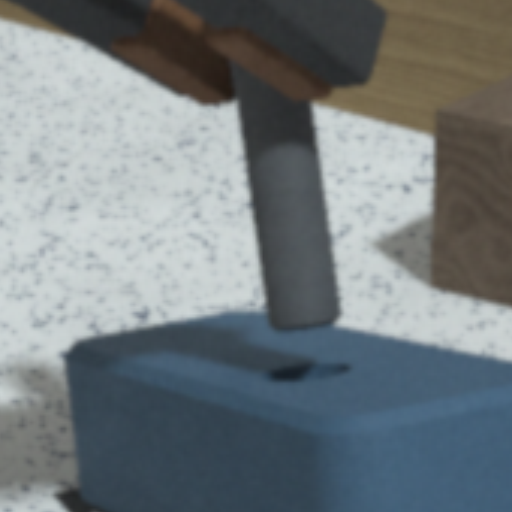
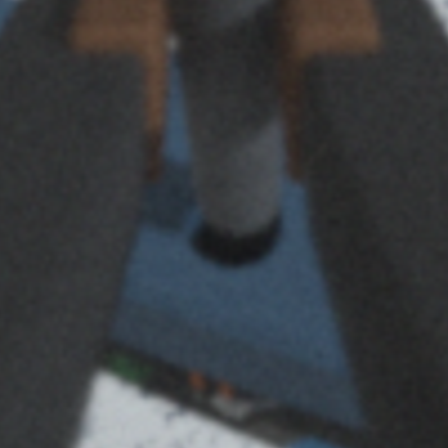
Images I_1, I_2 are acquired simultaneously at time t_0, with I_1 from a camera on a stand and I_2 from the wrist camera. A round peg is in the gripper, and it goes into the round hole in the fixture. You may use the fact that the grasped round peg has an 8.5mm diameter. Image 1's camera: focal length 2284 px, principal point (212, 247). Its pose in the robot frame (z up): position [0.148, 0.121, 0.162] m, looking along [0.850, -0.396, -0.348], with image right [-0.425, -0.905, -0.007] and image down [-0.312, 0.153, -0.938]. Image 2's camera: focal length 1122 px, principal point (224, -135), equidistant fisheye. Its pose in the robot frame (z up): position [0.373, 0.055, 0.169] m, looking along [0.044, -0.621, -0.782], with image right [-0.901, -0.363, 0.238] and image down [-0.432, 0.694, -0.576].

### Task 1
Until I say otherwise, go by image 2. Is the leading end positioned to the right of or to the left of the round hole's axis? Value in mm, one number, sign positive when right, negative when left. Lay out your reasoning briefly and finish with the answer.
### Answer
Leading end at (238, 199), round hole at (233, 223)
Gap along the axis ≈ 5.3 mm
Pushed straight in, it lands at (238, 220)
Its miss has a component of 4.7 px right
Scale that way ≈ 9.43 px/mm
Offset = 4.7 / 9.43 = 0.5 mm
Final answer: +0.5
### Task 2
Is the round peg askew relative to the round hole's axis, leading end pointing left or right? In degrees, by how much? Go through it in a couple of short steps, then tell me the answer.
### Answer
Leading end at (238, 199)
30 mm back along its center line: (225, 40)
If it were straight, that would be at (243, 41)
The difference has a component of 17.6 px left
At about 12.54 px/mm, that's 17.6 / 12.54 = 1.4 mm
Its tail end leans asin(1.4 / 30) = 3° that way, so its leading end points right
Final answer: 3 deg right
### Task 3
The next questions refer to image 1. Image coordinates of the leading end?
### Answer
(306, 325)
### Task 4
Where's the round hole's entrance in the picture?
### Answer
(305, 372)
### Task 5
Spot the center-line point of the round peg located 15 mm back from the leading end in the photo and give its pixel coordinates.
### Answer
(287, 194)
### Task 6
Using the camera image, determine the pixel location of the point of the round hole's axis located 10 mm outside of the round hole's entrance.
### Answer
(296, 285)
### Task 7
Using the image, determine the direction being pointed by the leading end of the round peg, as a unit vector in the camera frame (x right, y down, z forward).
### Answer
[0.14, 0.99, 0.08]
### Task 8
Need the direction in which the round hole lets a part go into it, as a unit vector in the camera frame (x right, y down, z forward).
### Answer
[0.12, 0.99, 0.12]
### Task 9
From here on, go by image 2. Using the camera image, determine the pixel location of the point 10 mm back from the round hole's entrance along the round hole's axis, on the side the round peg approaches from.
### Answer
(234, 183)
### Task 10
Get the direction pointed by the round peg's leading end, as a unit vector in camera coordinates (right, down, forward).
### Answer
[0.05, 0.67, 0.74]
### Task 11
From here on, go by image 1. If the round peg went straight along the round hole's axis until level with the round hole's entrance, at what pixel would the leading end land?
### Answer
(311, 371)
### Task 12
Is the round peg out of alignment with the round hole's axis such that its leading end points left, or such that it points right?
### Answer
right
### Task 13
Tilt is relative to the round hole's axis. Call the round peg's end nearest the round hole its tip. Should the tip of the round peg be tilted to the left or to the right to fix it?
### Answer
The tip should be tilted to the left.
